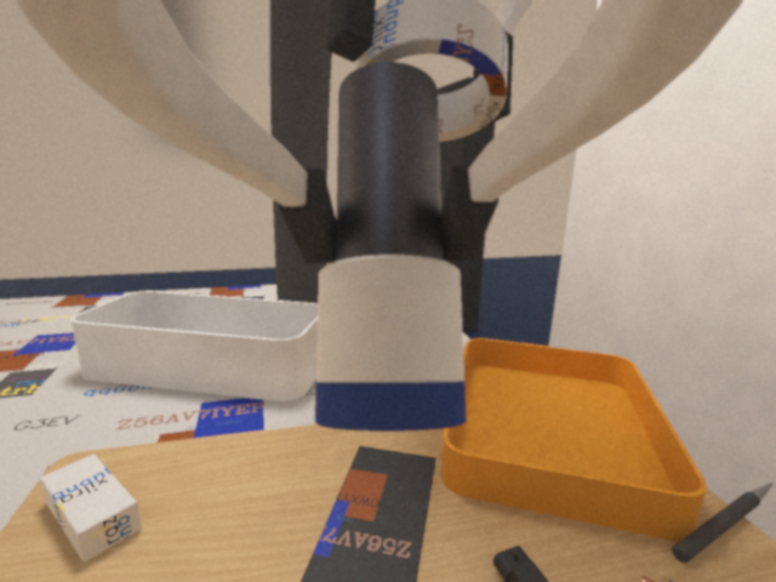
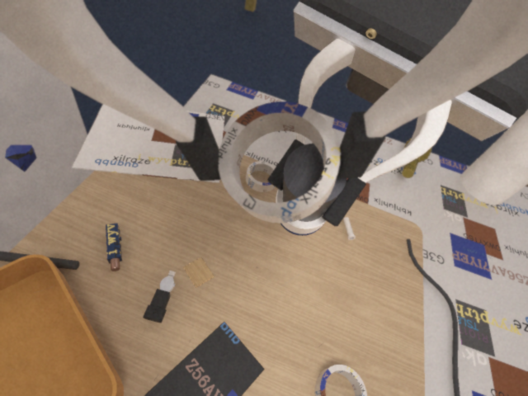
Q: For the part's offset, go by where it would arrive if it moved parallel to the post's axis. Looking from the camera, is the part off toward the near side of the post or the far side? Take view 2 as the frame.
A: Near side
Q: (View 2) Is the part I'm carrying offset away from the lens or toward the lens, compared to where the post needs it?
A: It's offset toward the lens.
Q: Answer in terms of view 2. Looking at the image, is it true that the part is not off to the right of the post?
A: Yes
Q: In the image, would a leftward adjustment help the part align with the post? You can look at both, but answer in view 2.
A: No
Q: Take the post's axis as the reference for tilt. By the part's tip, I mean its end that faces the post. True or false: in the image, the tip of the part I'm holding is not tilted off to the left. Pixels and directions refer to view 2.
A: True
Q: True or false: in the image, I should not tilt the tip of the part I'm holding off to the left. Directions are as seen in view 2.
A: False
